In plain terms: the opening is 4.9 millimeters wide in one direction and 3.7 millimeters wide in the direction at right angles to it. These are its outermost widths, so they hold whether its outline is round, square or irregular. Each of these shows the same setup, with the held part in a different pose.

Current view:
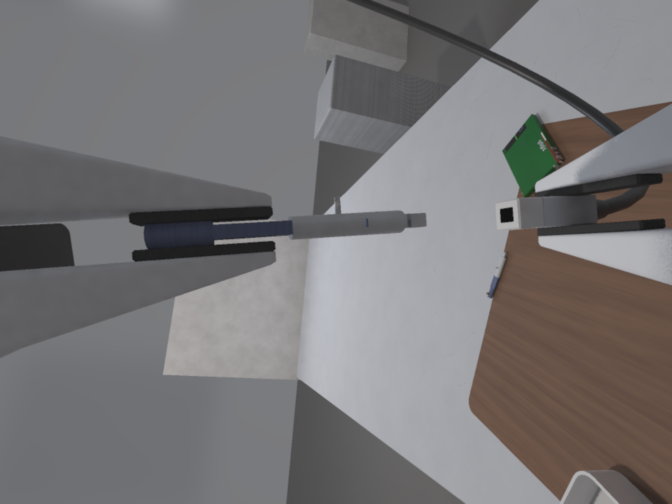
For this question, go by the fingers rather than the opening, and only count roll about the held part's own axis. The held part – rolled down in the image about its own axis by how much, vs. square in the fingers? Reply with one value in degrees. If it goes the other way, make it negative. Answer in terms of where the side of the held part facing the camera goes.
0
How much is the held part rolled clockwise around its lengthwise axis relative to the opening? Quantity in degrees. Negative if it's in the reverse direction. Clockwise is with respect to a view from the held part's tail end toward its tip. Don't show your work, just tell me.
0
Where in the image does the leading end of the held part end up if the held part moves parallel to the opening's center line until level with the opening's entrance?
[506, 215]

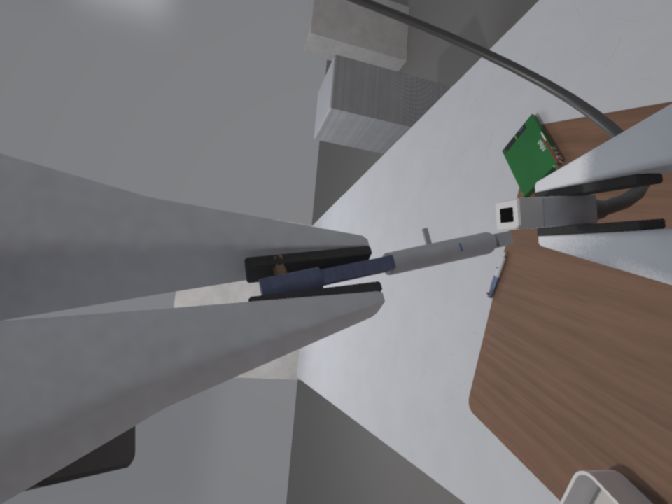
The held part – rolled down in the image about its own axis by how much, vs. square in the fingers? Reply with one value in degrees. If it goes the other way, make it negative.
20
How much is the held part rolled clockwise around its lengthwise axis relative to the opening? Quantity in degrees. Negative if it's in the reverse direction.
-11
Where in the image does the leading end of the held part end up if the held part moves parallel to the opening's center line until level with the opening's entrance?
[516, 238]

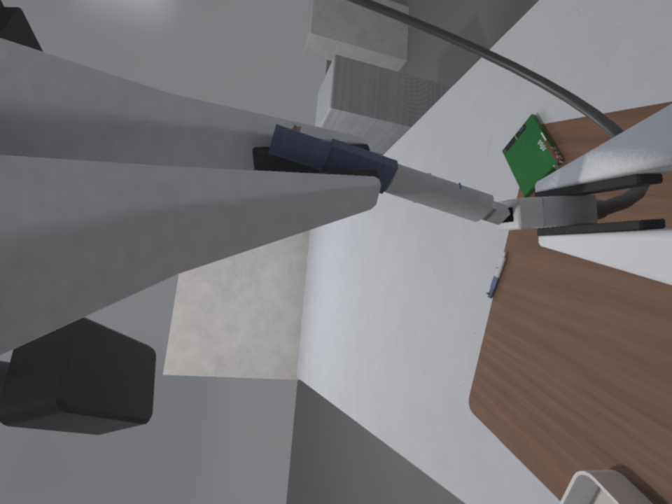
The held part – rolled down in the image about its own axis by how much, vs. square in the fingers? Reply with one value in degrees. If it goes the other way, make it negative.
1
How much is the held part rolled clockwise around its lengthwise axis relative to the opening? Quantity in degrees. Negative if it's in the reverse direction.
-37
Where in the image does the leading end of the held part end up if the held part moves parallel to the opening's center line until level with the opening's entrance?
[506, 215]

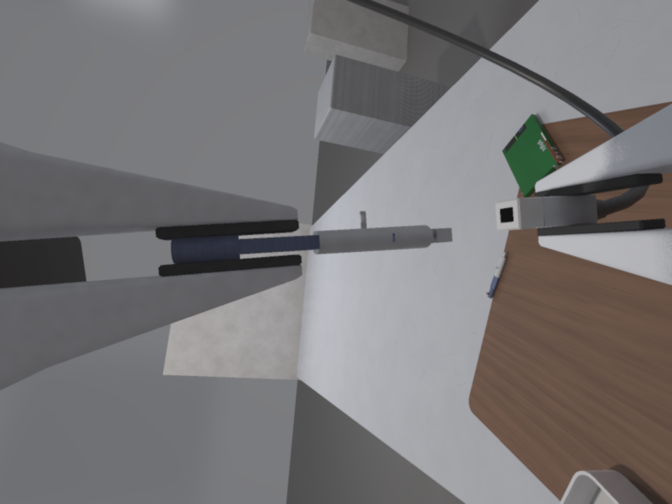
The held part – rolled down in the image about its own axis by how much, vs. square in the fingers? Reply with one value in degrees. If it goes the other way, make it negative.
-1
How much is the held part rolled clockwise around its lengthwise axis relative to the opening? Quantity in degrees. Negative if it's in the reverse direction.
-1
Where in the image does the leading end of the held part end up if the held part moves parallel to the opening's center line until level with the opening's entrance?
[514, 230]

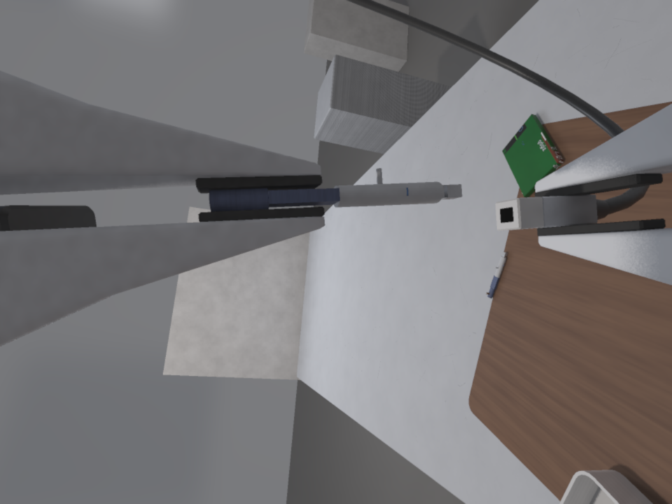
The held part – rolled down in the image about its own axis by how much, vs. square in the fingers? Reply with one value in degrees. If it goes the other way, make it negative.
0
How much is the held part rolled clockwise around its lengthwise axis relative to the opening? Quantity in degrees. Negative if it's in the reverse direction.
0
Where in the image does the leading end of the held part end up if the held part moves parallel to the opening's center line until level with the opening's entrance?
[496, 190]

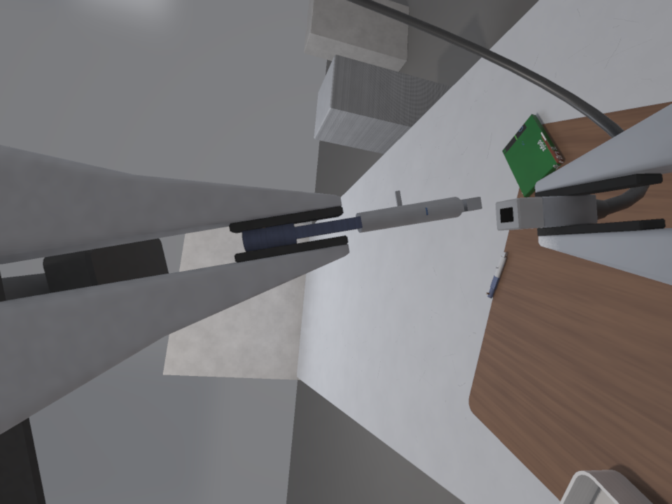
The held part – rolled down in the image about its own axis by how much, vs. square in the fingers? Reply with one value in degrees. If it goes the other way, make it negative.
0
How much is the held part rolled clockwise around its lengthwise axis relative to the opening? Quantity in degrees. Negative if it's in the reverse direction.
0
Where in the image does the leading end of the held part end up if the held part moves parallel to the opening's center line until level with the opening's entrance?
[496, 202]

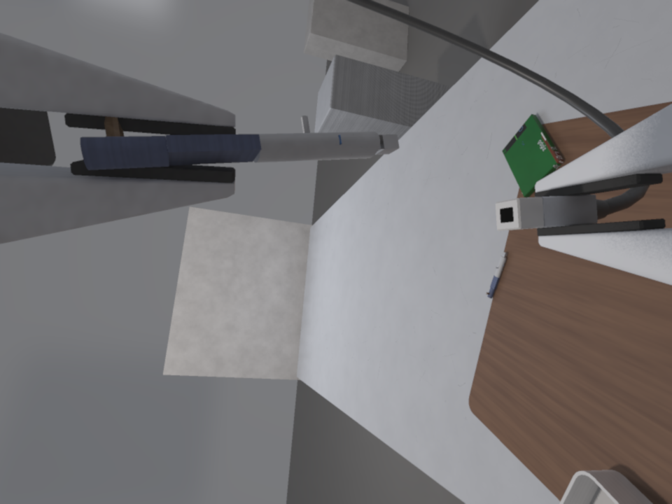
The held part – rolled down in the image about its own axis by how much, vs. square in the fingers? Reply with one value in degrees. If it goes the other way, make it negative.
-22
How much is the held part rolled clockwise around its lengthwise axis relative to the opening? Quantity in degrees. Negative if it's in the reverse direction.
-3
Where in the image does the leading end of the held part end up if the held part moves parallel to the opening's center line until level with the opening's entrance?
[507, 143]

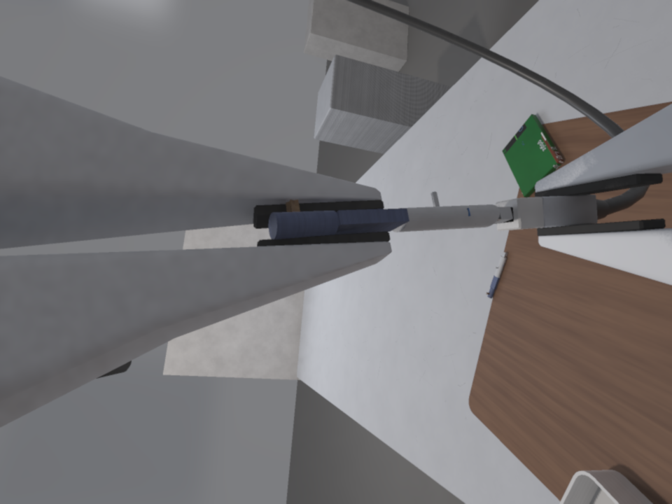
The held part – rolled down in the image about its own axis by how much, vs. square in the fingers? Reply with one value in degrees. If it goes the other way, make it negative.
5
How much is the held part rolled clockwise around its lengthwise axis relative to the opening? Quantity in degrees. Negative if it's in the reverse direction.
-12
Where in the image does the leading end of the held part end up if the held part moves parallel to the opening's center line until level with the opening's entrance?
[506, 215]
